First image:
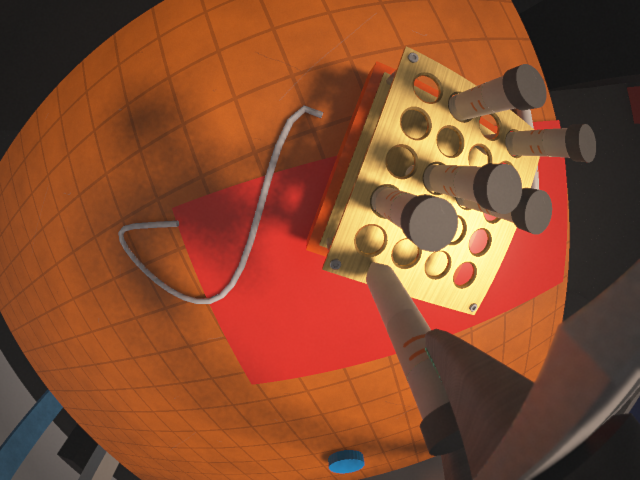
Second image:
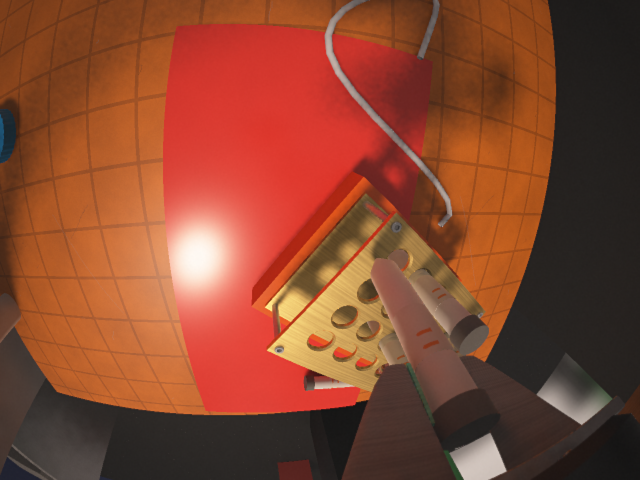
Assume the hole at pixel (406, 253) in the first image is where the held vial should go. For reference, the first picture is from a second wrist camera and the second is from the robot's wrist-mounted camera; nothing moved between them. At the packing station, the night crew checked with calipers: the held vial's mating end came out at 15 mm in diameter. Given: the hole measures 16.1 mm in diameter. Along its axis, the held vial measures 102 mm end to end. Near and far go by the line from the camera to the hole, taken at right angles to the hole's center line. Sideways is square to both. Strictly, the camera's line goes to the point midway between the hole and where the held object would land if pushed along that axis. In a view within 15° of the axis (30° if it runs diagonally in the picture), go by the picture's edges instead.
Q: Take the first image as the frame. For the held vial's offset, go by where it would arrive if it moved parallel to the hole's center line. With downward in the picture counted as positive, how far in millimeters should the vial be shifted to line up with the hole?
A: -6.0 mm
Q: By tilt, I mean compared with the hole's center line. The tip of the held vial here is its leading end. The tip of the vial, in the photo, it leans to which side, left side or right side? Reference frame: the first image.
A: left
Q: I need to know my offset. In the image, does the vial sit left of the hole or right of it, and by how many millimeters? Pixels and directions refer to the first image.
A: Left of it, 18.8 mm
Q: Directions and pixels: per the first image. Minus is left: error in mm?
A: -18.8 mm
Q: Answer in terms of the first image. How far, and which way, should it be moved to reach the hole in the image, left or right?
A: 18.8 mm right
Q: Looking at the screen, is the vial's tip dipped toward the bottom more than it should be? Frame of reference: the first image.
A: No
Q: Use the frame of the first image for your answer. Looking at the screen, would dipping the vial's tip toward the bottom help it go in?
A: Yes
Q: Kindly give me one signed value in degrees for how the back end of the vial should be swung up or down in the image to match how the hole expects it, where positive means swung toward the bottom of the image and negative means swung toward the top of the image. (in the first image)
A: -7°
